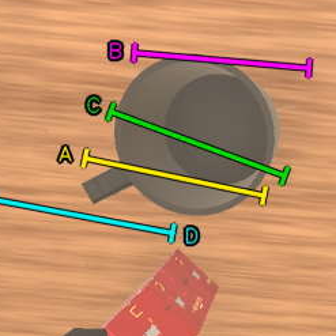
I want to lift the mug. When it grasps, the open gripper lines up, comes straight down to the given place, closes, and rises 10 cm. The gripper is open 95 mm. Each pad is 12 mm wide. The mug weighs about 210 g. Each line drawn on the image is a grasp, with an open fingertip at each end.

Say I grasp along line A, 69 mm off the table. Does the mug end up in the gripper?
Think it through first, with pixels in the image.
Open fingertips: (85, 158) and (263, 195)
Way in: clear.
The fingers overlap it by 22 mm from their tips.
Width at the pads: 80 mm
Once gripped, the pads press on it about 15° from head-on.
Weight: about 210 g
Center of mass: (201, 137), 21 mm horizontally from the middle of where it's gripped
The pads can hold that.
Answer: Yes.
